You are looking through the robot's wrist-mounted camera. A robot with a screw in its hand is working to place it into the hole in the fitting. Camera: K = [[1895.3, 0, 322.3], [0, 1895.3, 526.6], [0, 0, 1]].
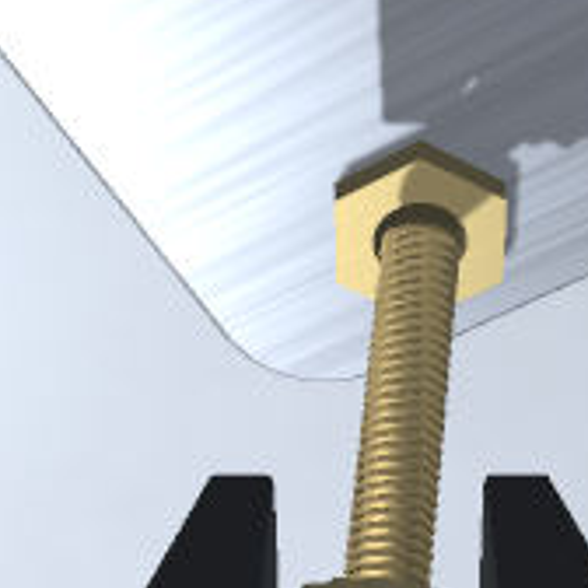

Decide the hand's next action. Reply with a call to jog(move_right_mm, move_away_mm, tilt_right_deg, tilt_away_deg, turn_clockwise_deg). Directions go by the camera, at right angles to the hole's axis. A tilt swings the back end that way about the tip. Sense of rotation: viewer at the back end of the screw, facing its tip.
jog(-0.1, 2.3, 6, -20, 0)
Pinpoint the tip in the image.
[421, 243]
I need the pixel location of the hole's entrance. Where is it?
[419, 242]
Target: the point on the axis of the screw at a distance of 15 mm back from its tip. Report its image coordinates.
[403, 420]
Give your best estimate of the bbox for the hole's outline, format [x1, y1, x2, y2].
[373, 203, 467, 280]
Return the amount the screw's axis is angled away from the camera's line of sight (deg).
54.8
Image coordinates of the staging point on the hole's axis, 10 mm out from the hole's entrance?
[422, 323]
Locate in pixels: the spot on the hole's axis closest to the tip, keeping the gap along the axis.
[420, 269]
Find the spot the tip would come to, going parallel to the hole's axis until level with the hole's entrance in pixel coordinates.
[420, 217]
